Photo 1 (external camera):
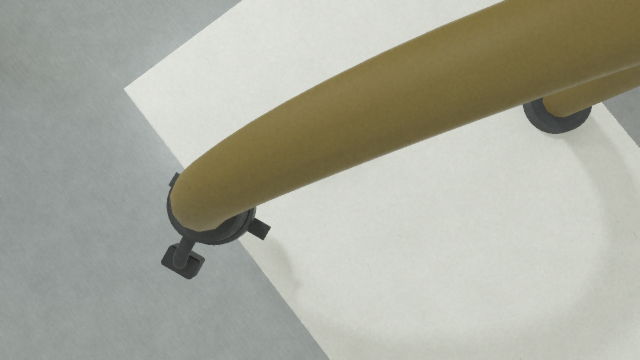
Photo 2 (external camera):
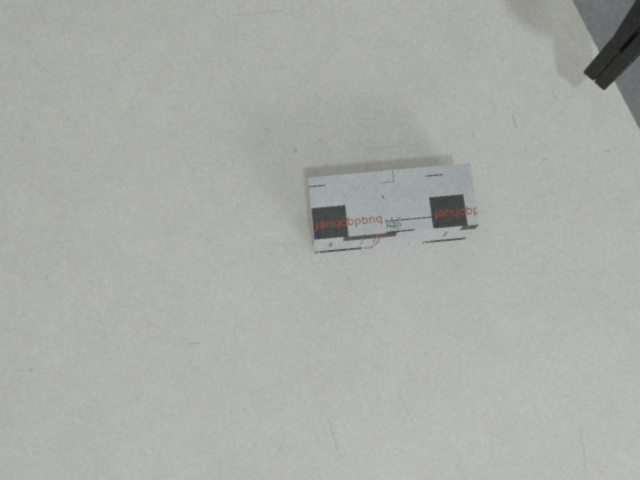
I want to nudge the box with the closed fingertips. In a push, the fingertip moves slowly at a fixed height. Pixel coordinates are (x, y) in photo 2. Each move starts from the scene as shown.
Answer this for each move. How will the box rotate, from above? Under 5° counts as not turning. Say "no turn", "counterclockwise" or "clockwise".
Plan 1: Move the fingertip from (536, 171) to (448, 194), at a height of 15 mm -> no turn
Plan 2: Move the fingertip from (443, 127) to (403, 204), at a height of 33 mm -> clockwise
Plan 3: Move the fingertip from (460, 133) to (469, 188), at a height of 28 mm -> clockwise
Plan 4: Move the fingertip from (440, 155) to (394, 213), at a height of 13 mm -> clockwise
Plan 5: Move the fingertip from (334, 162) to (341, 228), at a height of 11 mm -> counterclockwise
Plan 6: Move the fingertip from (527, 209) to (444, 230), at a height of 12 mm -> clockwise
